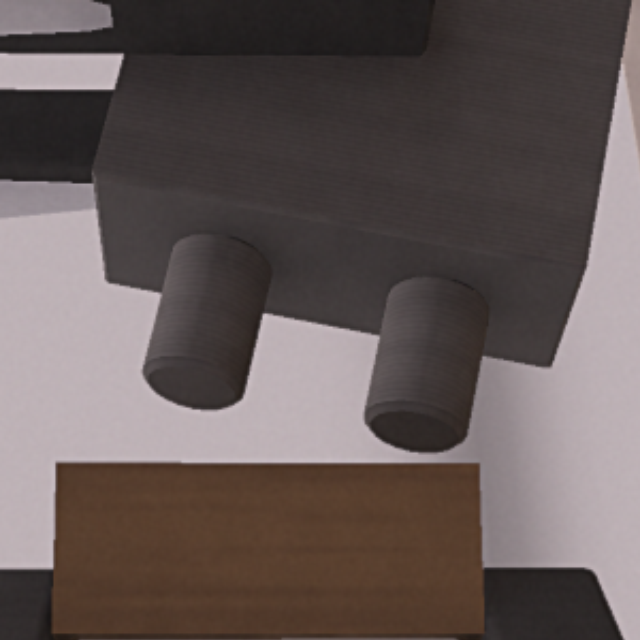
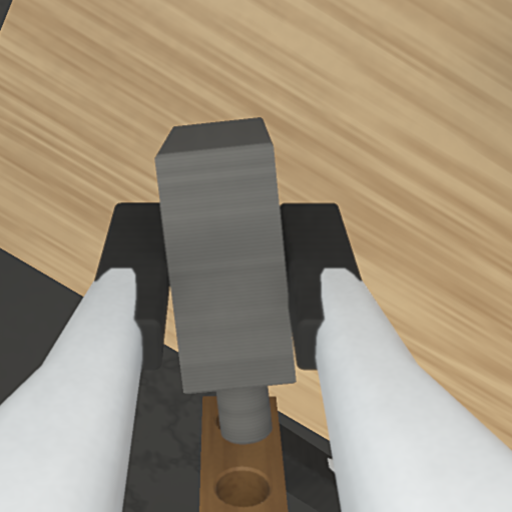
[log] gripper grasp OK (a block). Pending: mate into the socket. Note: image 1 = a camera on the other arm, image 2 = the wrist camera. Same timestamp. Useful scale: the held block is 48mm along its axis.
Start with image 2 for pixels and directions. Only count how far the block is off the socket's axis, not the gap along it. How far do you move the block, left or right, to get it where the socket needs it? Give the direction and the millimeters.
1 mm left

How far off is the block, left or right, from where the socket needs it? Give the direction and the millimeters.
1 mm right

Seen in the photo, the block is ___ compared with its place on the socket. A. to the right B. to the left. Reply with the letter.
A

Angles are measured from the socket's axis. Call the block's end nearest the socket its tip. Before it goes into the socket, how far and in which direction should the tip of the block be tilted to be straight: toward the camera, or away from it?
12° away from the camera

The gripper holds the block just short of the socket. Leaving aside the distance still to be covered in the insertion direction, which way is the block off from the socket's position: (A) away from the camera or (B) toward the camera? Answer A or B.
A

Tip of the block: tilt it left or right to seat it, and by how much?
Left by 7°
